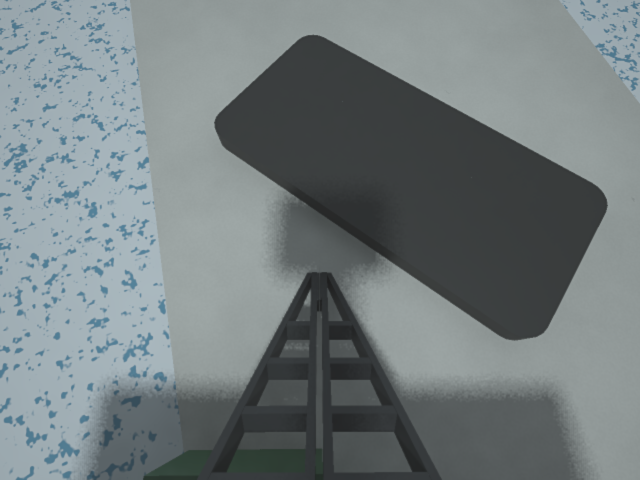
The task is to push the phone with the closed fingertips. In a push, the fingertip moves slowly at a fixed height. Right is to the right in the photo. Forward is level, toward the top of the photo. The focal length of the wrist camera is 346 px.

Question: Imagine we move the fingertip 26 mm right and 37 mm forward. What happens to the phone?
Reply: It slides along with almost no turn.

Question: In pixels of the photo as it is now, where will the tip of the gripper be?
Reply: (386, 184)

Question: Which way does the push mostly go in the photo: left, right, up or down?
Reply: up

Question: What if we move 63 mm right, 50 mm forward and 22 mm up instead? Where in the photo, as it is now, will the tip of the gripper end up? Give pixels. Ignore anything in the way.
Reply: (503, 120)
